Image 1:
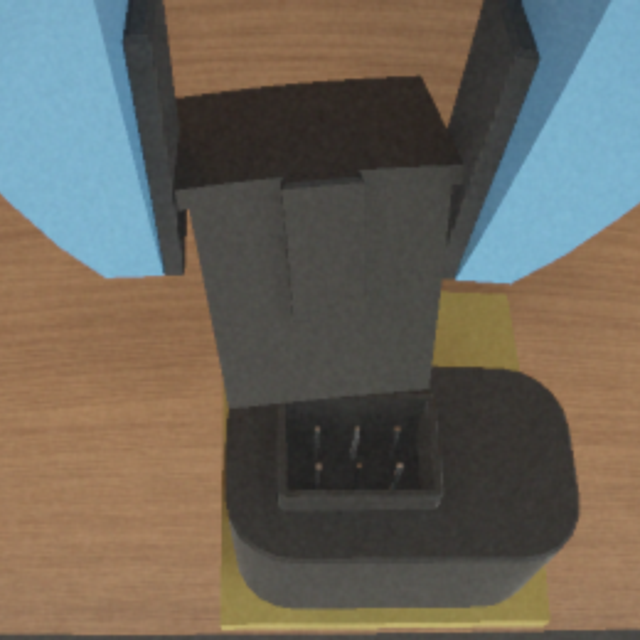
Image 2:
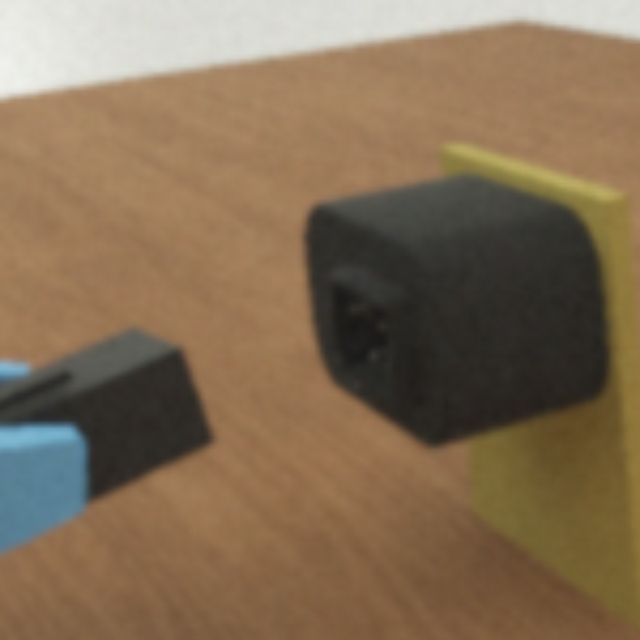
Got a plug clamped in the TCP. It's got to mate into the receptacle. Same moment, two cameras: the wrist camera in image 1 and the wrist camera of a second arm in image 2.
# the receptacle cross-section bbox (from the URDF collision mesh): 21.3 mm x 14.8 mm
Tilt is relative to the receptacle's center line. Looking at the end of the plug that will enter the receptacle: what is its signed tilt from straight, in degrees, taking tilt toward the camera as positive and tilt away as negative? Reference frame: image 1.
10°

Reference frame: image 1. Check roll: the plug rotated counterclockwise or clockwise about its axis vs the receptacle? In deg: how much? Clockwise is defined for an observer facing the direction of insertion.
counterclockwise, 5°

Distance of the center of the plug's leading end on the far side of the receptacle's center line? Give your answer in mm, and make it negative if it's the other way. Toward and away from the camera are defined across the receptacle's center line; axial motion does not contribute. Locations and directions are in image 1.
-4

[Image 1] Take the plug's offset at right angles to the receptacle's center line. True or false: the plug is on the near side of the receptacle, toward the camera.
True

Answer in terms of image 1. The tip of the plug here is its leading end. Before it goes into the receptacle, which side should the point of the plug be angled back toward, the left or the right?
It should be angled back toward the left.

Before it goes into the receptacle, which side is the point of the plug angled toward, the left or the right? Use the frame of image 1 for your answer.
It's angled toward the right.

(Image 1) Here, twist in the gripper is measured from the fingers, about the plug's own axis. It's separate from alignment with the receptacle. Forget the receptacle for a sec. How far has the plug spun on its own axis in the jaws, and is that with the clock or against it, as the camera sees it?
4 degrees against the clock

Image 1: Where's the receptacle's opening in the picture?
[359, 442]

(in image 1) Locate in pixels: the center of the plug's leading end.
[321, 348]

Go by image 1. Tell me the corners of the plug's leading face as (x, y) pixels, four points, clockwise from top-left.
[221, 313], [403, 295], [428, 390], [229, 410]

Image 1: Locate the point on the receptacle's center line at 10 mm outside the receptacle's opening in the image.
[365, 411]

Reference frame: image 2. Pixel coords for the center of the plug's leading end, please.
[174, 382]

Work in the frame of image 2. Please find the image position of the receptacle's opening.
[361, 339]

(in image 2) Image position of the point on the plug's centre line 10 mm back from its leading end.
[106, 413]

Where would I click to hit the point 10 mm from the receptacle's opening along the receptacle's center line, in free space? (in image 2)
[299, 355]

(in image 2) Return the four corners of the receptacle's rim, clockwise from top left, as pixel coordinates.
[330, 280], [383, 308], [393, 402], [339, 368]

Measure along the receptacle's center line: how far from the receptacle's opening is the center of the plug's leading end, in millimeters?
31 mm

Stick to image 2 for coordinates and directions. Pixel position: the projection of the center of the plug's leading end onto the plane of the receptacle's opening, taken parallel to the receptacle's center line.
[376, 331]

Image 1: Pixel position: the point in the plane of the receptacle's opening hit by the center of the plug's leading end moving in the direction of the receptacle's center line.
[313, 461]
